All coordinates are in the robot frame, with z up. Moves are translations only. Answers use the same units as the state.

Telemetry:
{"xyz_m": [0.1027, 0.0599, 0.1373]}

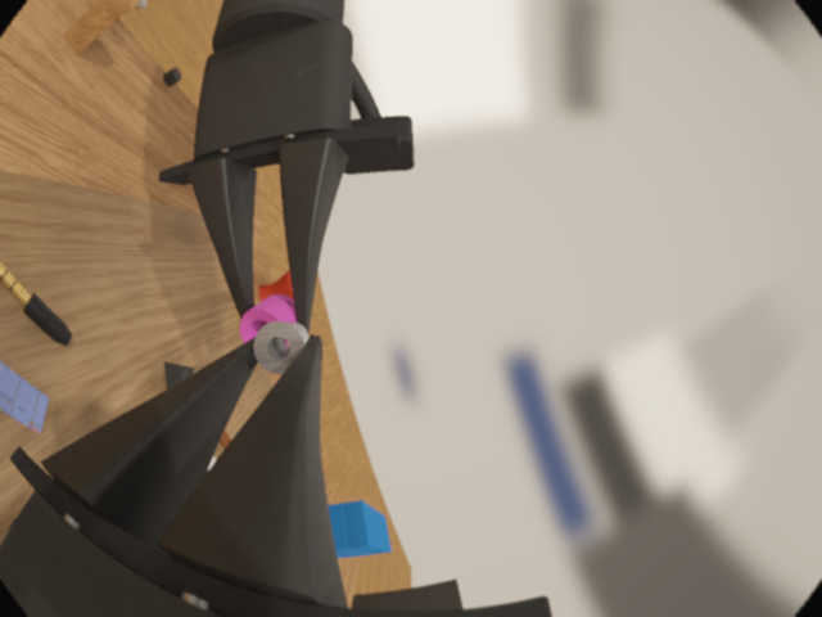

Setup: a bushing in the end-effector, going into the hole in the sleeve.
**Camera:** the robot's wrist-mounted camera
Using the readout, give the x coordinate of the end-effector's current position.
0.1027 m
